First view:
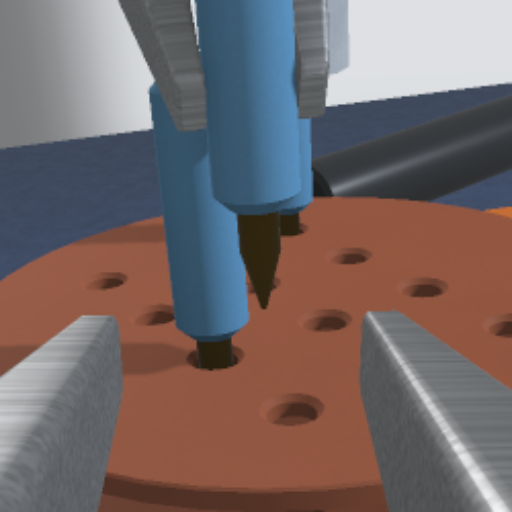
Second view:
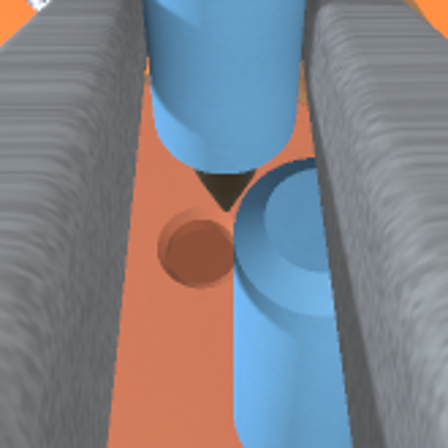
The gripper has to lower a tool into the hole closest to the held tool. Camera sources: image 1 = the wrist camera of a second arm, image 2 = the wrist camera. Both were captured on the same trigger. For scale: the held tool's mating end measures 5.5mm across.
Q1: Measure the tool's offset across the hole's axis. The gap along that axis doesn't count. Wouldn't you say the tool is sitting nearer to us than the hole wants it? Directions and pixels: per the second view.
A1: Yes

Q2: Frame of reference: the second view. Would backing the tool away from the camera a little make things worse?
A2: No

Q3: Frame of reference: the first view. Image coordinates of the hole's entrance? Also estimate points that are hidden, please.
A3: (291, 408)

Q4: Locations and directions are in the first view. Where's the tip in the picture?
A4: (264, 307)

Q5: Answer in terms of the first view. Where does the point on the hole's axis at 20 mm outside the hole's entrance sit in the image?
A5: (284, 276)

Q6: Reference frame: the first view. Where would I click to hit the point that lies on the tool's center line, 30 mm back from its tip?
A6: (249, 81)

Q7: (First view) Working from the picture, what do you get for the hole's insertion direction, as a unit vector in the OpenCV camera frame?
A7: [0.08, 0.88, 0.47]

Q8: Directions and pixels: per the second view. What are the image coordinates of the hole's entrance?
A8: (201, 247)

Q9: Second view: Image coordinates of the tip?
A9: (226, 208)

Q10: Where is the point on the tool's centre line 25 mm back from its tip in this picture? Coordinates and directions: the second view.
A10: (224, 50)

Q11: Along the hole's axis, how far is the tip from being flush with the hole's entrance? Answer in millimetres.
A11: 15 mm

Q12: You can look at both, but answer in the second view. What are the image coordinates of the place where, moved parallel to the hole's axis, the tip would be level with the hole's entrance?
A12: (227, 275)

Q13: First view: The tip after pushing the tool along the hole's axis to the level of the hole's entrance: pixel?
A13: (270, 400)
